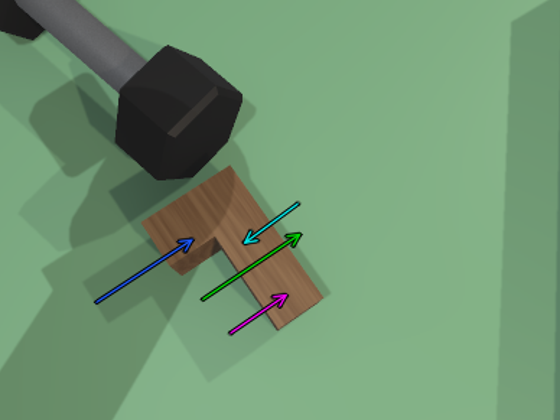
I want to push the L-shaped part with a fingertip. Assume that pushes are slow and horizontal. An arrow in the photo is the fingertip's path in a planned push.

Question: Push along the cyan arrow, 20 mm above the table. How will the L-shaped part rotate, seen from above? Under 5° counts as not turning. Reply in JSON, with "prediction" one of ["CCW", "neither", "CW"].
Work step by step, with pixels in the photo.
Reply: The push goes from (297, 203) to (245, 242).
In the photo, it goes mostly left.
The center of mass is at (237, 247).
The push's line passes through the center of mass.
Pushing left, through the center of mass, slides it with almost no turn.
Answer: {"prediction": "neither"}
